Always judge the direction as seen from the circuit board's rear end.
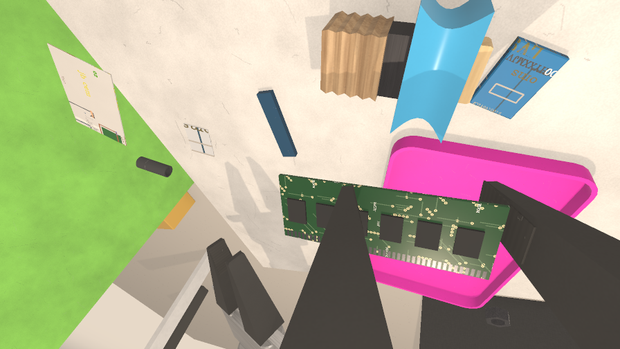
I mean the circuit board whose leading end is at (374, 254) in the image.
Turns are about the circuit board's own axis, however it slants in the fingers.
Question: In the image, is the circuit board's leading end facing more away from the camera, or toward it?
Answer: away
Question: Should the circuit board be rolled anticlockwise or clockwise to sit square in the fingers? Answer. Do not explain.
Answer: anticlockwise
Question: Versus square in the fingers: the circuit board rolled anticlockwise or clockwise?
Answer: clockwise
